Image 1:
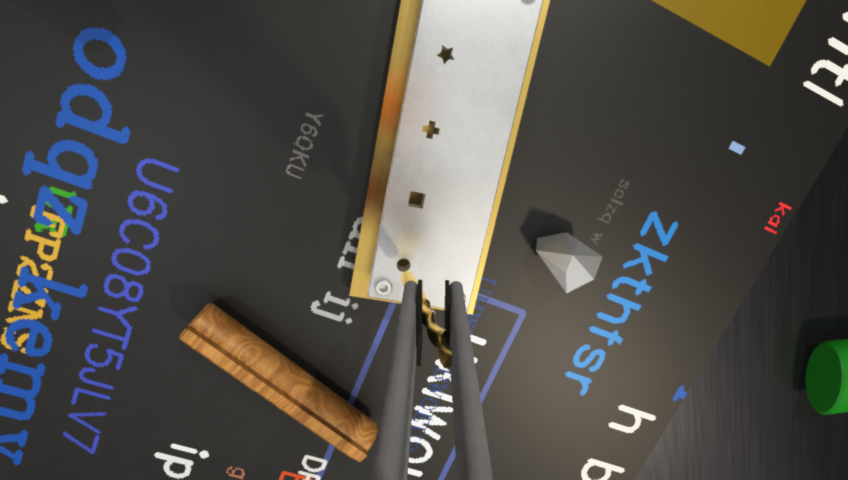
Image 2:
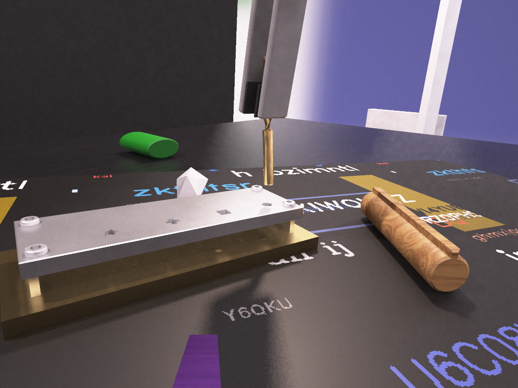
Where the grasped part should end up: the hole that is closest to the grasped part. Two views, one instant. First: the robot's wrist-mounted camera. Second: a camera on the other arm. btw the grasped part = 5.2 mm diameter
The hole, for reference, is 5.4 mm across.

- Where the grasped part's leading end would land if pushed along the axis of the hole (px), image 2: (267, 203)
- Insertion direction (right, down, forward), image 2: [-0.06, 0.95, 0.30]
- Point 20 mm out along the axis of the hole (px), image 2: (269, 167)
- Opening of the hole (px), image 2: (267, 204)
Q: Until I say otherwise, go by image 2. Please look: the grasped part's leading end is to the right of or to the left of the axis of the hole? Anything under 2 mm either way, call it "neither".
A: neither
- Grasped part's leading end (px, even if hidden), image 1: (407, 277)
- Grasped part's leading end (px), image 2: (268, 184)
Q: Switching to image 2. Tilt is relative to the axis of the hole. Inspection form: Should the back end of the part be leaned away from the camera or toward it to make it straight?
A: The back end should be leaned 4° toward the camera.
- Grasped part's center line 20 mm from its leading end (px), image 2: (268, 146)
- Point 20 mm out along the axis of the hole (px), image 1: (406, 283)
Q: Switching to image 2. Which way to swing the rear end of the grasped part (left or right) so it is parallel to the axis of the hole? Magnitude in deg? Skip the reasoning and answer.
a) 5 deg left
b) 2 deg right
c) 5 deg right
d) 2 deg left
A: c
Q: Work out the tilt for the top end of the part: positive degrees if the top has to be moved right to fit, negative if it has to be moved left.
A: +5°
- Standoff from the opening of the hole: 10.5 mm
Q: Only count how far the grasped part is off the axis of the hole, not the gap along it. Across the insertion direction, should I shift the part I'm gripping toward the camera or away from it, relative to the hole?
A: I should shift it toward the camera.
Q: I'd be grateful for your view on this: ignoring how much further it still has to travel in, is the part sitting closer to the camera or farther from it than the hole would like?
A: farther
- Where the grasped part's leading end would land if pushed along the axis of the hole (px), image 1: (405, 268)
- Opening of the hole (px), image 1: (403, 265)
